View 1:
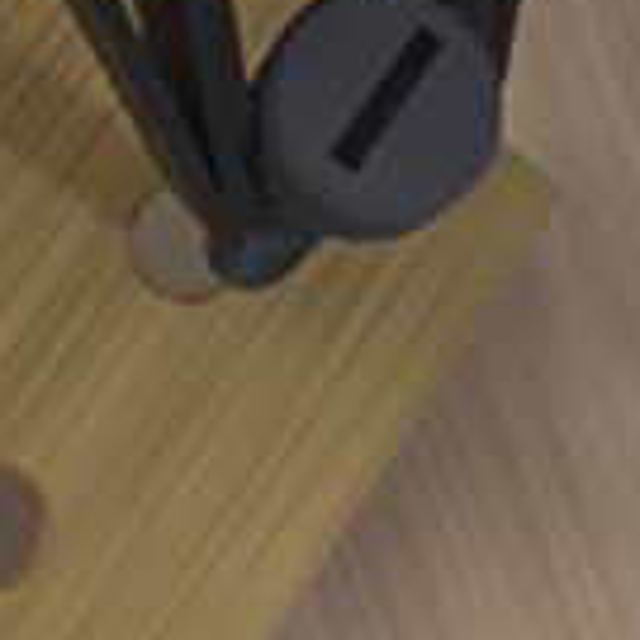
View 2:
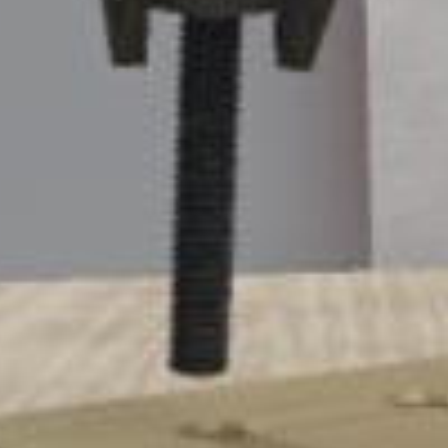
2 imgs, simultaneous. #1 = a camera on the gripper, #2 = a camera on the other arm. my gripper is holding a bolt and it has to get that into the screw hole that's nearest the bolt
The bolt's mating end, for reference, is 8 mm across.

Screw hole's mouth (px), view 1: (188, 240)
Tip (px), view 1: (248, 247)
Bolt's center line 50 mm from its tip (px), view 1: (382, 104)
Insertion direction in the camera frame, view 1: [-0.41, -0.02, 0.91]
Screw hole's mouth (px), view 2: (220, 430)
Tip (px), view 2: (198, 368)
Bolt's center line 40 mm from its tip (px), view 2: (210, 41)
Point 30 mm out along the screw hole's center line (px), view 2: (210, 184)
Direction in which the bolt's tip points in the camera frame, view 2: [-0.02, 0.94, 0.35]
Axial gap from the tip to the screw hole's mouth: 0.74 cm
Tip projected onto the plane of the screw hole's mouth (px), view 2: (200, 427)
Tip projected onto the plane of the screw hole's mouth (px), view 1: (223, 252)
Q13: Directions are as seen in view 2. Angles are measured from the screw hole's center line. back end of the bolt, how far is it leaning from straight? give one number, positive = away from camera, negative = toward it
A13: -9.8°
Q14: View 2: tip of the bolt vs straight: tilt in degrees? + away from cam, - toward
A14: +9.8°
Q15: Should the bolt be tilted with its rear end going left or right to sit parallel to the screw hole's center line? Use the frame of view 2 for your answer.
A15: Left
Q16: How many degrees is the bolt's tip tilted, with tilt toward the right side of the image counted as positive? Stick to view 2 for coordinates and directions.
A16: -4.3°
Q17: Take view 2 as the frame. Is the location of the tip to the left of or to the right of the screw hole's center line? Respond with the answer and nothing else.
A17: Left
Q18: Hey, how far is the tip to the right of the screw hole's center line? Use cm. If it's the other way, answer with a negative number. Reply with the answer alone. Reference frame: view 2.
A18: -0.24
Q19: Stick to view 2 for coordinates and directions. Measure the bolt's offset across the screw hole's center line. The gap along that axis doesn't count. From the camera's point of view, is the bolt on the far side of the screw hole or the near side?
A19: The far side
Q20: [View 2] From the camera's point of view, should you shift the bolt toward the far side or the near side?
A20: The near side
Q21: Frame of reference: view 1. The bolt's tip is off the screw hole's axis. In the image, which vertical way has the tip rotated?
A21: Down
